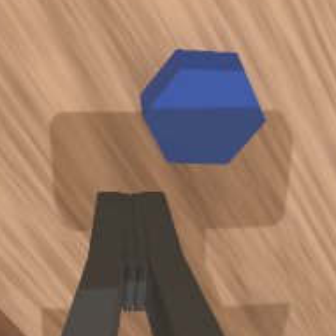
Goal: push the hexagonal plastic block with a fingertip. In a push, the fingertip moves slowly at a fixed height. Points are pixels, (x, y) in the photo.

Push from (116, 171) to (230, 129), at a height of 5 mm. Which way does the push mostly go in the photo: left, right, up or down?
right

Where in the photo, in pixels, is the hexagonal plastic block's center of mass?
(202, 108)

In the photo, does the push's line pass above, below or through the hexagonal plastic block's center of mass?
Below it

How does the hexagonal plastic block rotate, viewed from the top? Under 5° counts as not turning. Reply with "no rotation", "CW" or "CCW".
CCW
